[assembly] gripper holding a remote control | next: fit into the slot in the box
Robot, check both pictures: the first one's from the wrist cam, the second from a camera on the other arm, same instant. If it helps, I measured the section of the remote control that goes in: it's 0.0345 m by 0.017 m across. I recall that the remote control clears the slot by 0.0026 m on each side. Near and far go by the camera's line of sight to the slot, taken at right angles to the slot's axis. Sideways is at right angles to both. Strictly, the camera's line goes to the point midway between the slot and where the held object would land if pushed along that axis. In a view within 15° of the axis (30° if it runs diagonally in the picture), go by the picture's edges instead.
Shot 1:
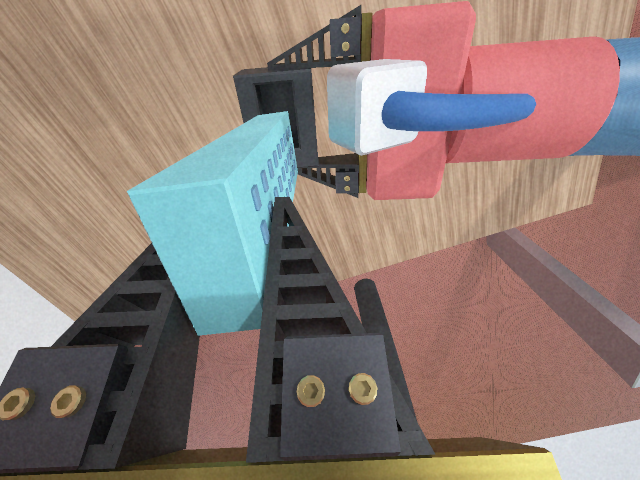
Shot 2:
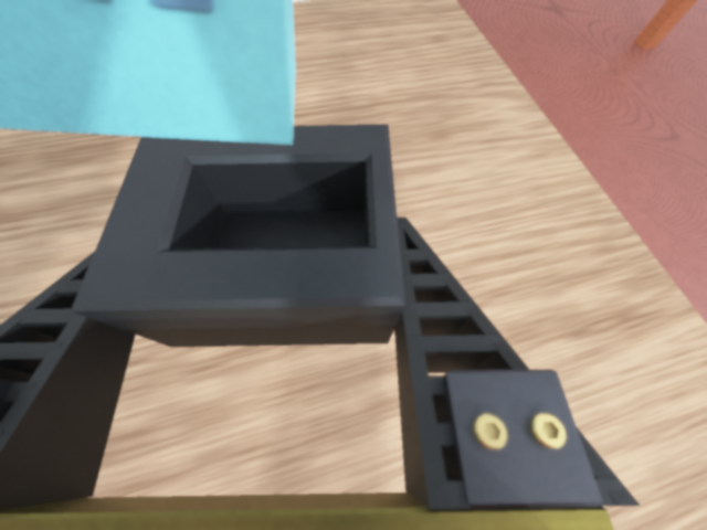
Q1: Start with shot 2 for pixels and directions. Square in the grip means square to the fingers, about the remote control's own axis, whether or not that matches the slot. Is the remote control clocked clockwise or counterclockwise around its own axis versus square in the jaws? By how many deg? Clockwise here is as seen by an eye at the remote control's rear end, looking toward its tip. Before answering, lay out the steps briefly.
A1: Across its tip, its midline runs from (36, 88) to (290, 106)
Square in the fingers, that would run from (40, 81) to (289, 113)
So it's rolled about 5° counterclockwise
Final answer: 5° counterclockwise
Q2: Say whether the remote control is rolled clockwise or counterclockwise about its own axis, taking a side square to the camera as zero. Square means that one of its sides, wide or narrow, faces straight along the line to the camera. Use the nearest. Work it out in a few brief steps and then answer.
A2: Across its tip, its midline runs from (36, 88) to (290, 106)
Square to the camera, that would run from (27, 125) to (281, 77)
So it's rolled about 25° clockwise
Final answer: clockwise
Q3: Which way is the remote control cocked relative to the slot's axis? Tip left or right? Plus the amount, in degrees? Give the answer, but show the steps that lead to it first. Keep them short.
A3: Tip at (170, 98)
10 mm back along its center line: (134, 14)
If it were straight, that would be at (121, 15)
The difference has a component of 12.4 px right
At about 9.49 px/mm, that's 12.4 / 9.49 = 1.3 mm
Its rear end leans asin(1.3 / 10) = 7° that way, so its tip points left
Final answer: 7° left
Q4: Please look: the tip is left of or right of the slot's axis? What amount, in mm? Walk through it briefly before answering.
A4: Tip at (170, 98), slot at (273, 198)
Gap along the axis ≈ 23.0 mm
Pushed straight in, it lands at (230, 200)
Its miss has a component of 39.4 px left
Scale that way ≈ 4.9 px/mm
Offset = 39.4 / 4.9 = 8.0 mm
Final answer: 8.0 mm left
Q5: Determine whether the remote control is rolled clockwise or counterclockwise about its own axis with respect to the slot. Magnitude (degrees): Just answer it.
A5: 3° counterclockwise
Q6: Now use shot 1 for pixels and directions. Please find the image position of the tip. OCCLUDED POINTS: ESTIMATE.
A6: (279, 144)
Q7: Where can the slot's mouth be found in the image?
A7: (278, 119)
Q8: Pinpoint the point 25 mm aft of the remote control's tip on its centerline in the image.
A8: (273, 154)
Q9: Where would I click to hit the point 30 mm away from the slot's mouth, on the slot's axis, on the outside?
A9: (275, 132)
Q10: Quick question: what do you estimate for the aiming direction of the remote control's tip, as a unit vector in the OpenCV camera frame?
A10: [-0.02, -0.49, 0.87]
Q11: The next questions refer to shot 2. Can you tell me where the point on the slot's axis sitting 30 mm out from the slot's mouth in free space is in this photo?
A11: (212, 40)
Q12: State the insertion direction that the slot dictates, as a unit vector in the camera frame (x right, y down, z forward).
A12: [0.01, 0.44, 0.90]
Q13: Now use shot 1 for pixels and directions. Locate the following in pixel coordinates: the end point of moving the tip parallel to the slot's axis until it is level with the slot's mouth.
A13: (281, 133)
